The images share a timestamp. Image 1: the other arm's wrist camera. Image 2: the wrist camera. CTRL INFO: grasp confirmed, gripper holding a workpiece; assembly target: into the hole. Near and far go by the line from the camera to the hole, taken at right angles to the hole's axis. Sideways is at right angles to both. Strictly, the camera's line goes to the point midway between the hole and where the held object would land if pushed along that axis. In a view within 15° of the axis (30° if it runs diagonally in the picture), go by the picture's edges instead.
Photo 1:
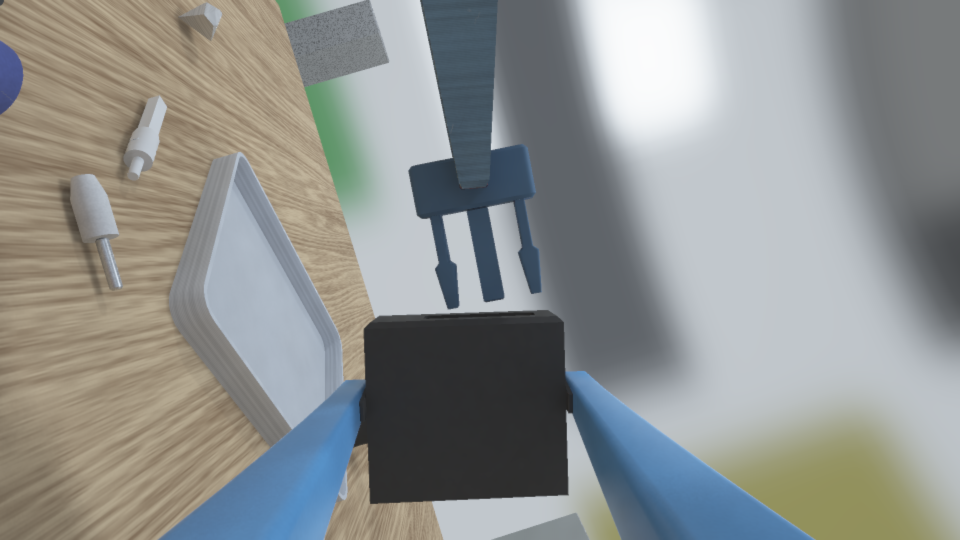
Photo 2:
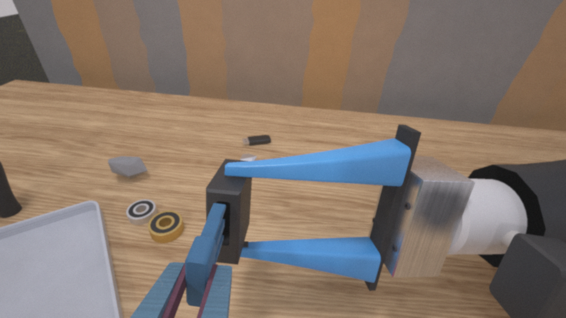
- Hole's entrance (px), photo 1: (479, 315)
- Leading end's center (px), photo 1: (494, 299)
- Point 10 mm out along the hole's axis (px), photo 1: (478, 279)
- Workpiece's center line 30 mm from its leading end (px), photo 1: (474, 195)
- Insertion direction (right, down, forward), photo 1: [0.03, 1.00, 0.03]
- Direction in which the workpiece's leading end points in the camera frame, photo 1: [0.19, 0.98, 0.04]
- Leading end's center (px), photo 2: (218, 221)
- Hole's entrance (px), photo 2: (222, 224)
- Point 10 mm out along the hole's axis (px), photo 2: (218, 234)
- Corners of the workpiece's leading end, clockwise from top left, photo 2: (213, 202), (225, 204), (223, 238), (212, 237)
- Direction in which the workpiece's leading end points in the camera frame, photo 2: [0.04, -0.51, 0.86]
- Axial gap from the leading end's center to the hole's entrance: 4.1 mm
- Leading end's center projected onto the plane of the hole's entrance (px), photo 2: (220, 217)
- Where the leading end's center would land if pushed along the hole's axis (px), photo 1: (495, 314)
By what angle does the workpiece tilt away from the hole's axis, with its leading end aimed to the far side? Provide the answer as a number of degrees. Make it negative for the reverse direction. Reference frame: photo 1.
1
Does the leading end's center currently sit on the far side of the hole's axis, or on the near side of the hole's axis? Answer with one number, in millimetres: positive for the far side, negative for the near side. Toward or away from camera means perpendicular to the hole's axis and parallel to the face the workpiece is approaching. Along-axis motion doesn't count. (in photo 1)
1.6
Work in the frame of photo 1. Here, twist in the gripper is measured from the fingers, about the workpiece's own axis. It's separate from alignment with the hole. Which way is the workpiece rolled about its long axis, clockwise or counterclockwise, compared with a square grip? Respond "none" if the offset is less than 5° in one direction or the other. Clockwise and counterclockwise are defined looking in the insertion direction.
none
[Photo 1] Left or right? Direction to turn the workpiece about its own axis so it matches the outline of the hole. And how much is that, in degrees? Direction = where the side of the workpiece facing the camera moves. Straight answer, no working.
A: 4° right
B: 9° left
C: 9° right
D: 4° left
A
